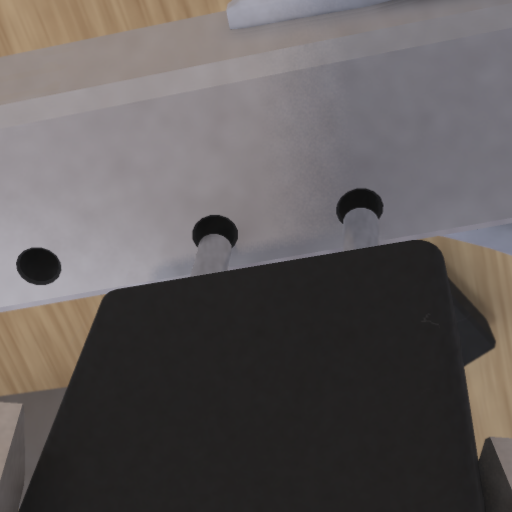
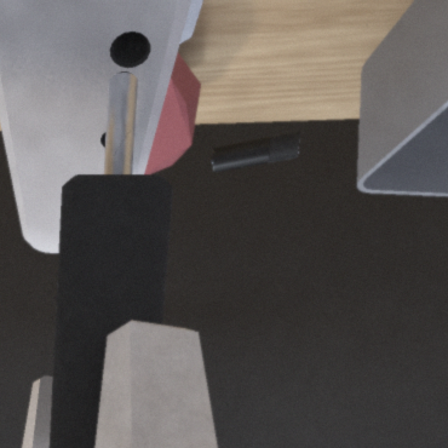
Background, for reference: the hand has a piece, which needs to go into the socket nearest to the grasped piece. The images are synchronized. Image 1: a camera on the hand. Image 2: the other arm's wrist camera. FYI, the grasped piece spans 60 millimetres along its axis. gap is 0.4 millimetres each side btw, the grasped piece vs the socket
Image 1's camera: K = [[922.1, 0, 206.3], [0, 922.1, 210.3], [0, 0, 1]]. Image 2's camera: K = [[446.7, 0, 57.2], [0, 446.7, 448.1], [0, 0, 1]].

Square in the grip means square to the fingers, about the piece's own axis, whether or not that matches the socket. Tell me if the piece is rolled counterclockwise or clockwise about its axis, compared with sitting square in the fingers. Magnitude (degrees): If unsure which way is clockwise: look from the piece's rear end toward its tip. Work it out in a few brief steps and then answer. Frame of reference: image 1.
Across its tip, its midline runs from [200, 248] to [377, 217]
Square in the fingers, that would run from [196, 220] to [377, 247]
So it's rolled about 21° counterclockwise
So: Counterclockwise, 21 degrees

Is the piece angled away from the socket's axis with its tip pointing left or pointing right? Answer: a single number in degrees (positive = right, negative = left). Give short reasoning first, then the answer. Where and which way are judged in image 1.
Tip at [286, 233]
30 mm back along its center line: [267, 394]
If it were straight, that would be at [307, 387]
The difference has a component of 40.4 px left
At about 10.11 px/mm, that's 40.4 / 10.11 = 4.0 mm
Its rear end leans asin(4.0 / 30) = 8° that way, so its tip points right
So: +8

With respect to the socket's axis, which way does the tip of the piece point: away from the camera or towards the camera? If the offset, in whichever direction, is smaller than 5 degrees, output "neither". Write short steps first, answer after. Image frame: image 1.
Tip at [286, 233]
30 mm back along its center line: [267, 394]
If it were straight, that would be at [307, 387]
The difference has a component of 3.4 px away from the camera
At about 7.86 px/mm, that's 3.4 / 7.86 = 0.4 mm
Its rear end leans asin(0.4 / 30) = 1° that way, so its tip points towards the camera
So: neither

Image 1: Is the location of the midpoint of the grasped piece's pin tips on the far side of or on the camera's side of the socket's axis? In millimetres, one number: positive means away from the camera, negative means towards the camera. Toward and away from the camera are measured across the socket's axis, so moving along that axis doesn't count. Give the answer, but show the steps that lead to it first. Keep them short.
Image 1: tip at [286, 233], socket at [286, 222]
Image 2: tip at [121, 118], socket at [122, 100]
Let g be the gap along the axis, d the offset away from image 1's camera, and s the offset to the right in image 1
s ≈ -0.2 mm
In image 1 it looks 1.5 mm out along the axis: 0.5 g + 0.87 d = 1.5
In image 2 it looks 2.3 mm out along the axis: 0.78 g + 0.08 d - 0.62 s = 2.3
Solving: g = 2.8 mm, d = 0.1 mm
So: +0.1

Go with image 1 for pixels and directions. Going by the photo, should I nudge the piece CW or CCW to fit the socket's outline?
Nudge it 4° CW.

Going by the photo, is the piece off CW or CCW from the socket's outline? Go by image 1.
It's off 4° CCW.

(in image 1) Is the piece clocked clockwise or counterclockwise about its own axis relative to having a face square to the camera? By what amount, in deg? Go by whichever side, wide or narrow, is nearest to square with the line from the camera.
Counterclockwise, 20 degrees

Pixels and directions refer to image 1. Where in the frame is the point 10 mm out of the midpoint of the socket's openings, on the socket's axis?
[292, 263]

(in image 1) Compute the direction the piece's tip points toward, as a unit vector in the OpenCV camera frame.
[0.14, -0.51, 0.85]

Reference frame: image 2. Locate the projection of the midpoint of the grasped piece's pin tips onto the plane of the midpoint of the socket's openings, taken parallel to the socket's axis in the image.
[122, 101]

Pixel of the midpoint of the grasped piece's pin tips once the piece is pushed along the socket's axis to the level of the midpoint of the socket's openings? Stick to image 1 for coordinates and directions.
[285, 222]

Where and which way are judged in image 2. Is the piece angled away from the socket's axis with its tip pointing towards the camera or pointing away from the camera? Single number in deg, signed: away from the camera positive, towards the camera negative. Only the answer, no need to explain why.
-8

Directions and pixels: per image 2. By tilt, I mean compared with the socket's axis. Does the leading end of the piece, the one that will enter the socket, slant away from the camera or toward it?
toward

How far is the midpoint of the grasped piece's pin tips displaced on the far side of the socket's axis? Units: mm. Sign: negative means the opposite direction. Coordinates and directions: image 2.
+0.2

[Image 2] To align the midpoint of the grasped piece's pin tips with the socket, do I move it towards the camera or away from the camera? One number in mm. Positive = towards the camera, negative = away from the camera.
+0.2
